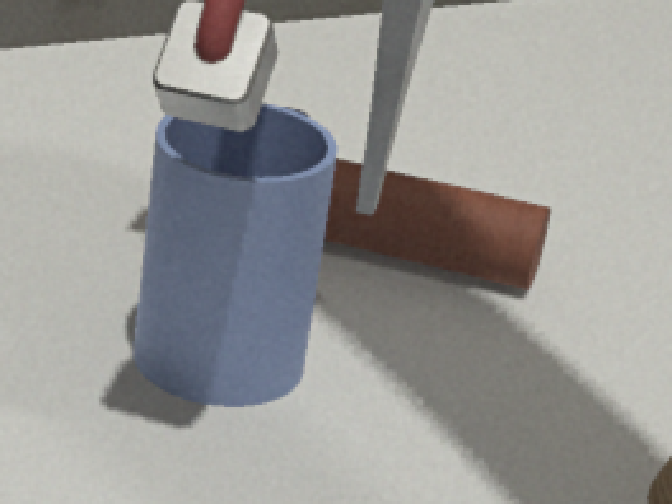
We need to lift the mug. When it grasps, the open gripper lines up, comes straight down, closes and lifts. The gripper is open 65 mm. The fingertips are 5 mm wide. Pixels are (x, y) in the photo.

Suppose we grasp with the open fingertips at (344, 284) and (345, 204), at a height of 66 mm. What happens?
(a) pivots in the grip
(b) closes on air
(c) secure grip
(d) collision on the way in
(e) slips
b
